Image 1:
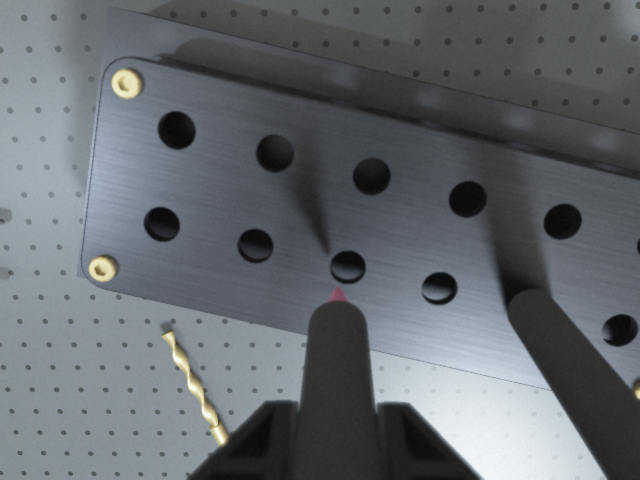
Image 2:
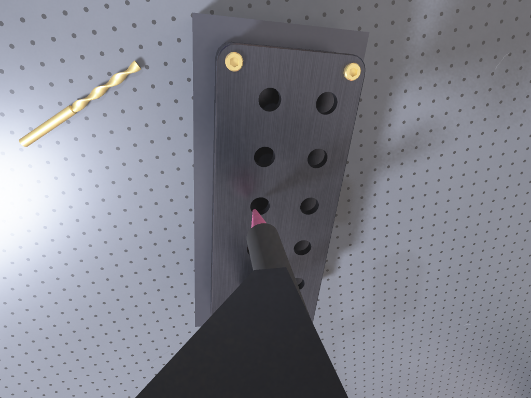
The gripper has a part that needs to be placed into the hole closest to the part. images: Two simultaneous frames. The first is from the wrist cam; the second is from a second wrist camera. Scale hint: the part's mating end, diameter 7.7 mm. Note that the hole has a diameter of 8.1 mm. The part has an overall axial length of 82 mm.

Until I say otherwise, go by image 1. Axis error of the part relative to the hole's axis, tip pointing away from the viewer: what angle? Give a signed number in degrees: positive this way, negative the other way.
0.1

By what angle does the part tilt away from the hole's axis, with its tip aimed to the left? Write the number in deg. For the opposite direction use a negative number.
0.3

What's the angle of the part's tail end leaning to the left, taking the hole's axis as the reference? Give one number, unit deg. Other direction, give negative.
-0.3

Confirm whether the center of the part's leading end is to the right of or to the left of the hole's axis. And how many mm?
Left, 2 mm

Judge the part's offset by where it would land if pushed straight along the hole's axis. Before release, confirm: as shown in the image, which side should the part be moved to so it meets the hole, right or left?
Right

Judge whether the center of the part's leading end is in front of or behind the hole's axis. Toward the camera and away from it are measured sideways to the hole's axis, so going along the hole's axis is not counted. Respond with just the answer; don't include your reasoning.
Behind

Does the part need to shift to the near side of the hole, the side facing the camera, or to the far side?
near
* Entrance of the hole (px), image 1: (347, 267)
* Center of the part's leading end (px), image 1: (338, 290)
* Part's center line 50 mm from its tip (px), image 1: (337, 431)
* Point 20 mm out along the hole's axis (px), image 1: (348, 303)
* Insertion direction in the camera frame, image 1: [0.04, -0.29, 0.95]
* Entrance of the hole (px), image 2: (260, 206)
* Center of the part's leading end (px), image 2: (254, 210)
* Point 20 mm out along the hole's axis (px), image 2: (268, 232)
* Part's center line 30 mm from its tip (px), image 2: (268, 258)
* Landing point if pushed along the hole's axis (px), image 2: (252, 203)
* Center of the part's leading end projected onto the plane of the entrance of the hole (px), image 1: (338, 279)
